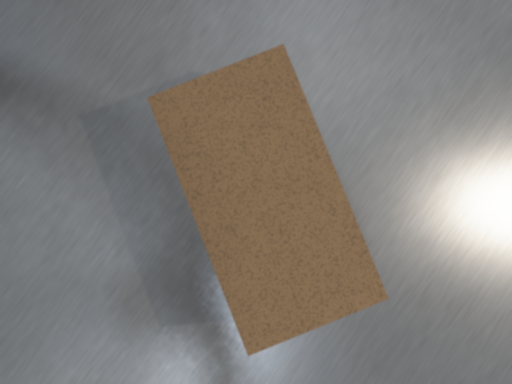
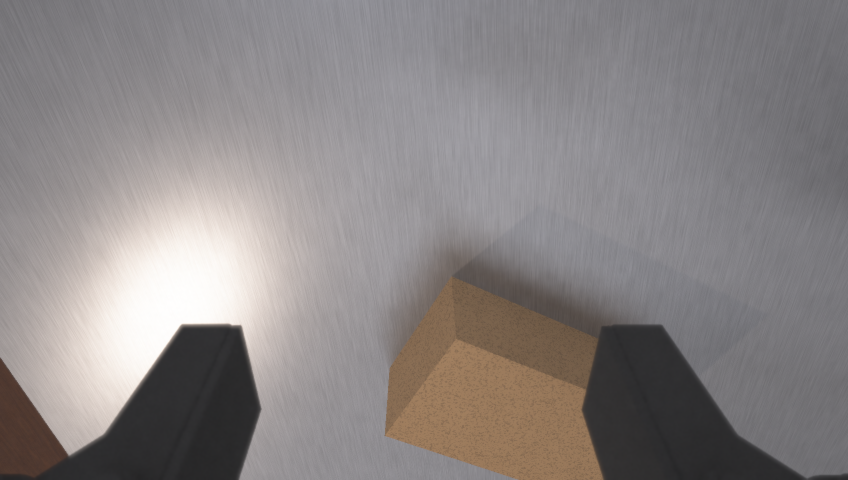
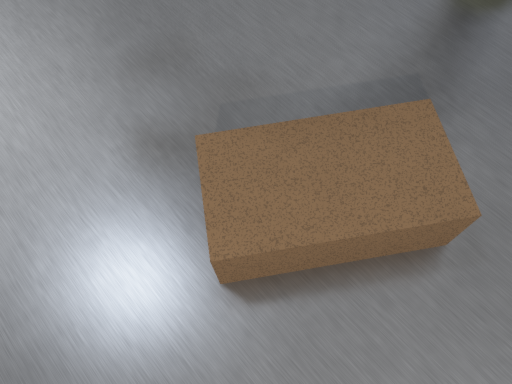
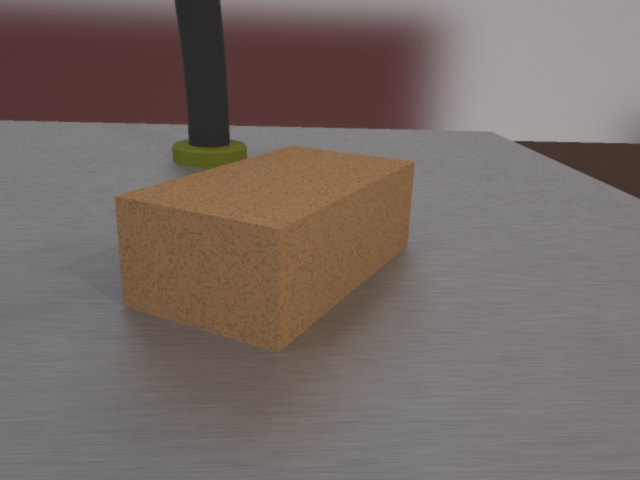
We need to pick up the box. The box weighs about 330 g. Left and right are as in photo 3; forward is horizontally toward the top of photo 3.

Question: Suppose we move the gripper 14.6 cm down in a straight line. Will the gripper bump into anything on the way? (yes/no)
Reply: no
